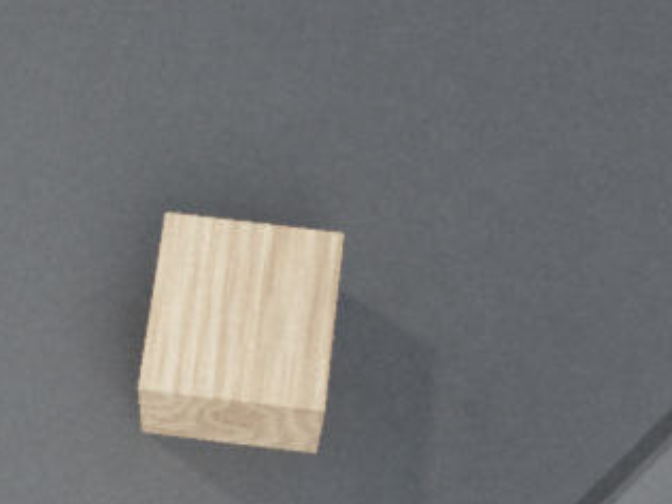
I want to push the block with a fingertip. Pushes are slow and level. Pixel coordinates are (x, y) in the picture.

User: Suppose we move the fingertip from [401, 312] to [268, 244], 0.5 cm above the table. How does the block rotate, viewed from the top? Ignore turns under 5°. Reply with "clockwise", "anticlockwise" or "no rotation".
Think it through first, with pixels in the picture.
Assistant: In the picture, it goes mostly left.
The center of mass is at [241, 334]. Projected to the push's height, it's at [240, 350].
The push's line passes above the center of mass.
Pushing left, above the center of mass, turns it counterclockwise.
Answer: anticlockwise
